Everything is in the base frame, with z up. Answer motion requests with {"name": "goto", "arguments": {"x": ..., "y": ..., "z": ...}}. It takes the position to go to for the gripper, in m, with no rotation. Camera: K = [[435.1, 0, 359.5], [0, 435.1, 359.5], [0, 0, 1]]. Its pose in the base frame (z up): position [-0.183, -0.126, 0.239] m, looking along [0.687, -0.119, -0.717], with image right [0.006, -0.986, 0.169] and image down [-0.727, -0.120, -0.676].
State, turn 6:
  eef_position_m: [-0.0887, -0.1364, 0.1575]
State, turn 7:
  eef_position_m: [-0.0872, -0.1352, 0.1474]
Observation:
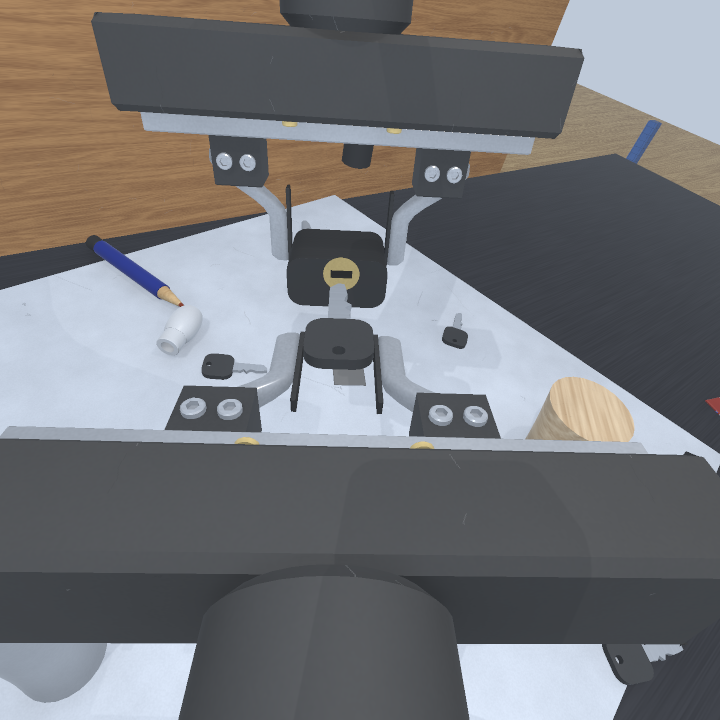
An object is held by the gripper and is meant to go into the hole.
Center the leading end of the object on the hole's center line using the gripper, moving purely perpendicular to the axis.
{"name": "goto", "arguments": {"x": -0.0872, "y": -0.1352, "z": 0.1474}}
